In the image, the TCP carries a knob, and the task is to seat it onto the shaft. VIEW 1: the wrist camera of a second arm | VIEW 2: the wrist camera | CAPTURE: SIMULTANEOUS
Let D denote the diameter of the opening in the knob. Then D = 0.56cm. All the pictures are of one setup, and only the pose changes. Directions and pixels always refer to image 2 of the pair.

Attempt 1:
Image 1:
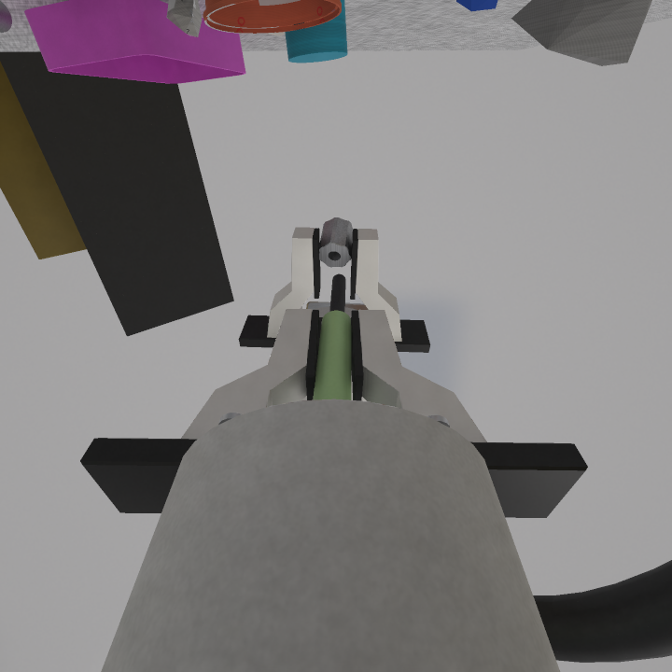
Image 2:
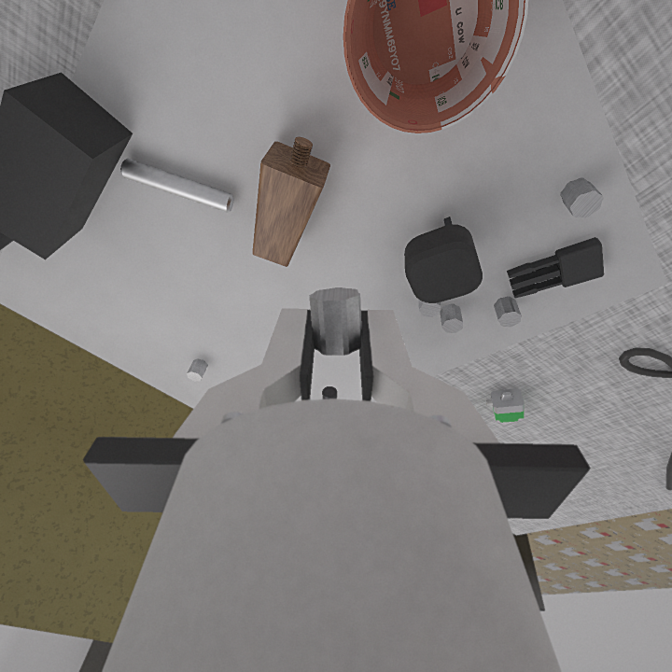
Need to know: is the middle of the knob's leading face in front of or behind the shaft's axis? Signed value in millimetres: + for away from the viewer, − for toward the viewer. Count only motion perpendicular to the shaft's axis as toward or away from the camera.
0
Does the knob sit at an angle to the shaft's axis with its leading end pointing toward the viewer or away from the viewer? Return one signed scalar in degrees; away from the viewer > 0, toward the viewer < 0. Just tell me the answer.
-18
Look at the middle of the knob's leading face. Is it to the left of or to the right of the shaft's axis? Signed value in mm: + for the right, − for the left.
3
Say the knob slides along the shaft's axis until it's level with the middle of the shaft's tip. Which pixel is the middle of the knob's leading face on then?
[337, 392]

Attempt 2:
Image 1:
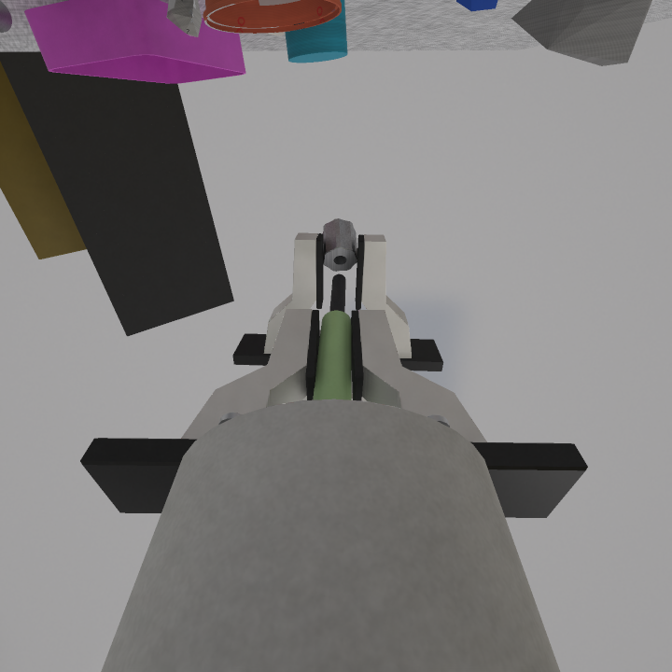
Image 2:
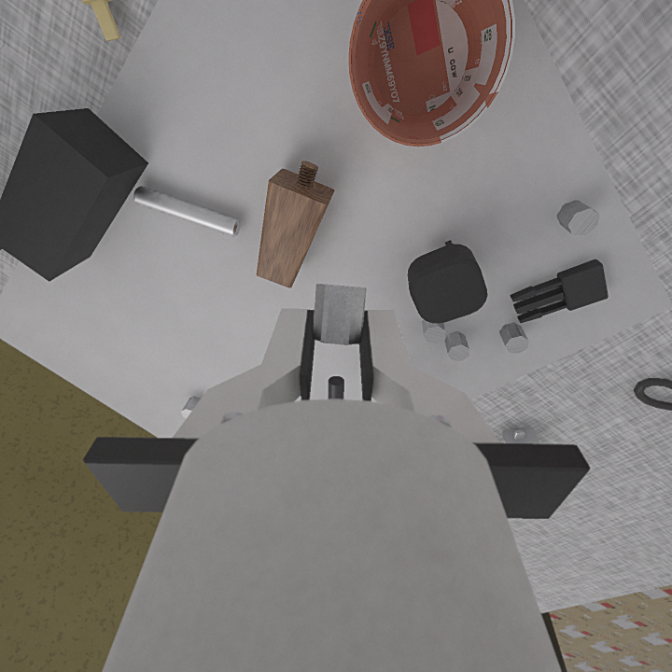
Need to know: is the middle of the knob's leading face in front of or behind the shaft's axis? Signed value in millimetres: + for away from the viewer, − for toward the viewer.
1
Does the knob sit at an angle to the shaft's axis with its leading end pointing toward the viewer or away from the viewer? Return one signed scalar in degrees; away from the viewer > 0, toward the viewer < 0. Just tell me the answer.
-21
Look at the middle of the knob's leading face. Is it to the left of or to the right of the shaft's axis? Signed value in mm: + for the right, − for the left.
0
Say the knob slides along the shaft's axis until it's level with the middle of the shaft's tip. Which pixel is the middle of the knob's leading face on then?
[336, 378]

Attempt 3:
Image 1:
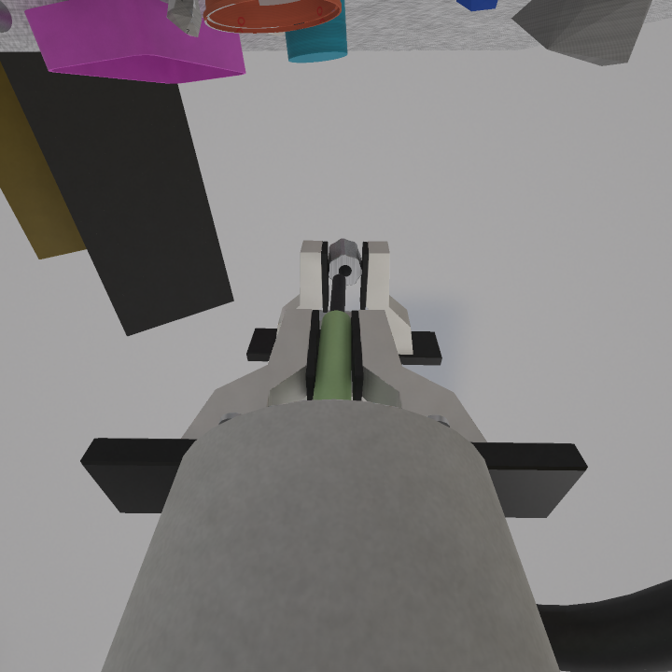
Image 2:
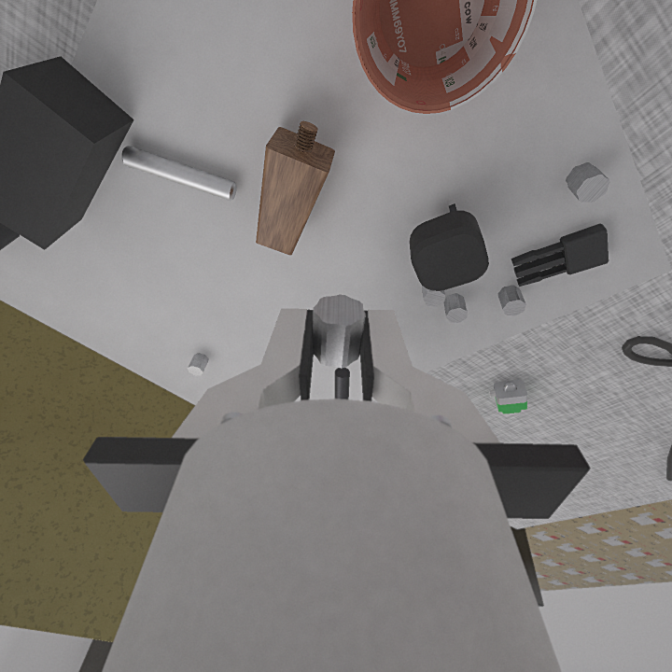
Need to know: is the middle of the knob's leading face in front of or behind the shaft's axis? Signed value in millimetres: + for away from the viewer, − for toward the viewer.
-2
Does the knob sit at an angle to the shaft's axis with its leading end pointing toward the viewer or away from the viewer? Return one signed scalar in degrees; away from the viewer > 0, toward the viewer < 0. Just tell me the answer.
2
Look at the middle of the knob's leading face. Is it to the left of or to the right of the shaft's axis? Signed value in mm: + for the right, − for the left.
-2
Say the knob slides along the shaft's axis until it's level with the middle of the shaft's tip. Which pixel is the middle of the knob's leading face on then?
[335, 376]
